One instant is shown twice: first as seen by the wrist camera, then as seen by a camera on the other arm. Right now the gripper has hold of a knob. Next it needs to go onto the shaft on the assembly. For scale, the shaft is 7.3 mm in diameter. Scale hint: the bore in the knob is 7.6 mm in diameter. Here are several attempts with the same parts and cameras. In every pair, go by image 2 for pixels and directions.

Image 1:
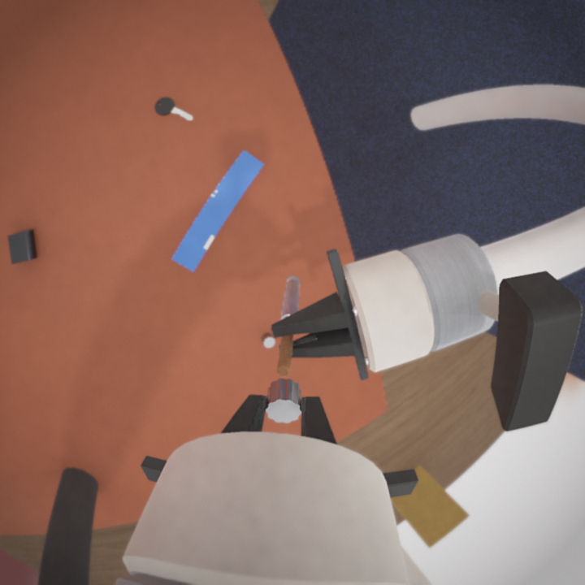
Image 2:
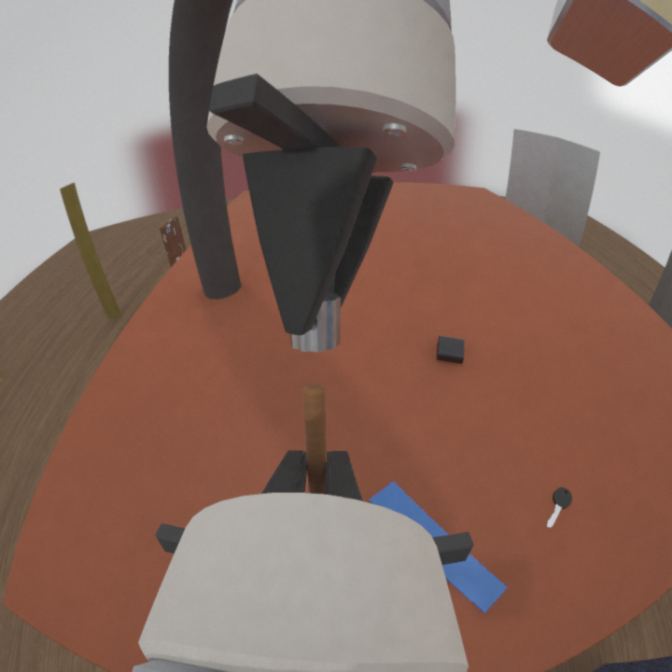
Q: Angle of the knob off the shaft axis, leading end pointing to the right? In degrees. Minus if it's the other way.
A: 0

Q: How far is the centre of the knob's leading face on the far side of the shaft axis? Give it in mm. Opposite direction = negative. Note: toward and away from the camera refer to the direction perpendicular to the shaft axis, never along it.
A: -1.9
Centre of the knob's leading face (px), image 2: (315, 343)
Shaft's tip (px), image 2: (313, 386)
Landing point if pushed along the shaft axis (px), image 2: (316, 388)
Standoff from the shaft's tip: 15.5 mm

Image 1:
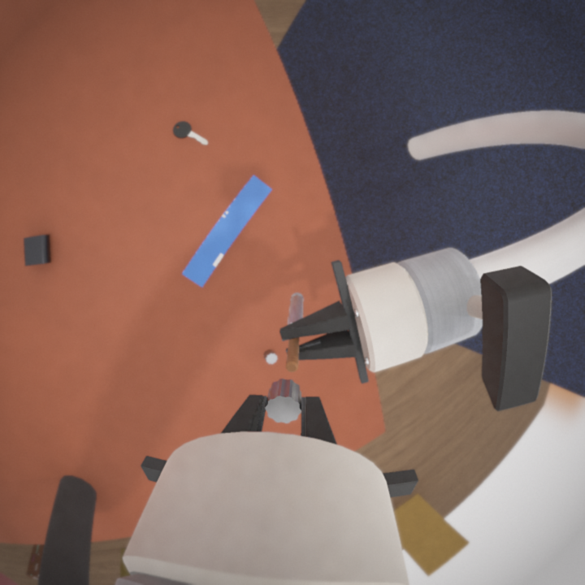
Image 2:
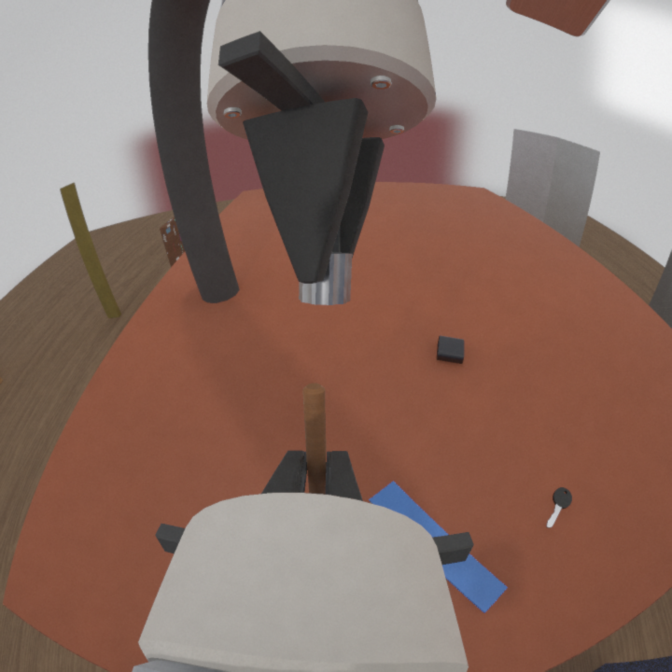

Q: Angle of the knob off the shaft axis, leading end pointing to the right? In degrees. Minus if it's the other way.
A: -2

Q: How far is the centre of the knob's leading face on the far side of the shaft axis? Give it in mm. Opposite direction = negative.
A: 0.8
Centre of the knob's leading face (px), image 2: (324, 300)
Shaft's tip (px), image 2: (313, 386)
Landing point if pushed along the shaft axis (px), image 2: (325, 384)
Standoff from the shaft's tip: 28.2 mm
